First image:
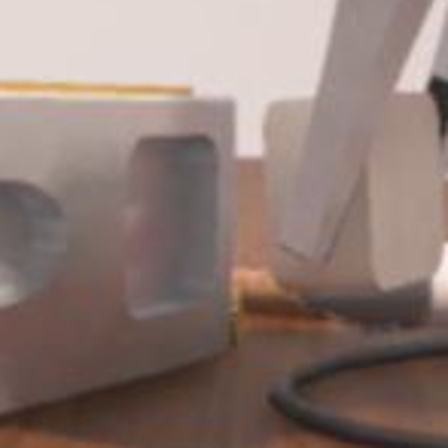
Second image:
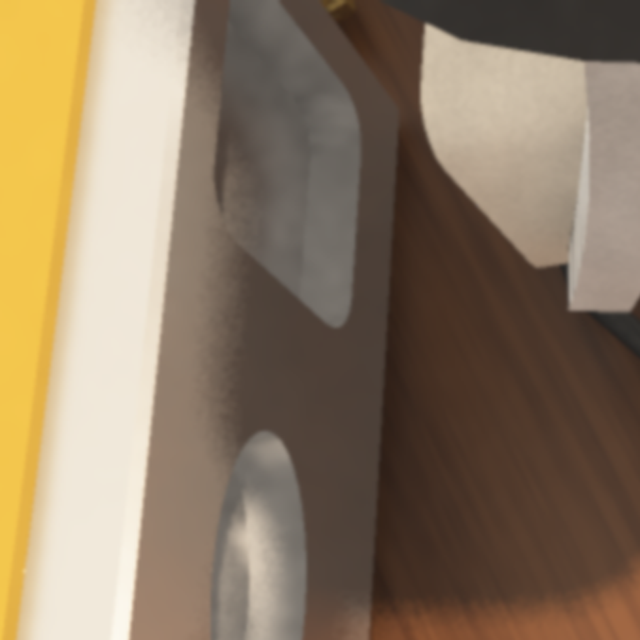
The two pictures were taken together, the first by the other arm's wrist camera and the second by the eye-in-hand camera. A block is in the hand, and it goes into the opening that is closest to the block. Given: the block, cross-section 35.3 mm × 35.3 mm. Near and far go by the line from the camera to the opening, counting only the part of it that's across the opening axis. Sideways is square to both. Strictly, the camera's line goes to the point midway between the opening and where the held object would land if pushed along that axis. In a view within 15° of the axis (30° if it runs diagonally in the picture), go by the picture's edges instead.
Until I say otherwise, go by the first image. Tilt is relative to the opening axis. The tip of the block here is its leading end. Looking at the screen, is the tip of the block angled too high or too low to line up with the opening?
Too low
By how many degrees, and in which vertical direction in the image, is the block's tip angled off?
4.5° down
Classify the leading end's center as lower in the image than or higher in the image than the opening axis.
Higher
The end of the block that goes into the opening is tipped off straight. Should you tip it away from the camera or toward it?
toward
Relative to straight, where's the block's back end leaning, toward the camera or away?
It's leaning toward the camera.
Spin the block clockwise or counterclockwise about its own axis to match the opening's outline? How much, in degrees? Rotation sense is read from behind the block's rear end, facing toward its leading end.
Clockwise, 0.6 deg
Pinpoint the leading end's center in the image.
[309, 192]
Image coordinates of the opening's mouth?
[174, 224]
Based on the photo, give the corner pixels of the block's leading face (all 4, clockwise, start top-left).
[260, 100], [343, 99], [351, 274], [269, 294]
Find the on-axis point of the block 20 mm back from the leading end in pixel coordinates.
[404, 187]
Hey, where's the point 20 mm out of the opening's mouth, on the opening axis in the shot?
[261, 229]
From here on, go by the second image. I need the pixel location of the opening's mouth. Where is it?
[295, 157]
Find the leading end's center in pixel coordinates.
[498, 80]
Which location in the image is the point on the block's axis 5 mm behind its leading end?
[538, 70]
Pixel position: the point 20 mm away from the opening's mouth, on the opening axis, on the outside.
[439, 130]
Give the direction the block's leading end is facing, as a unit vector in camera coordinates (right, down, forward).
[-0.89, 0.06, 0.45]
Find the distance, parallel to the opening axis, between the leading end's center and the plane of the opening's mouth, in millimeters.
30 mm
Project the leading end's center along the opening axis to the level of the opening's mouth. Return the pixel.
[265, 126]
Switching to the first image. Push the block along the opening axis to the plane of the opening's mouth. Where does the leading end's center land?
[174, 185]
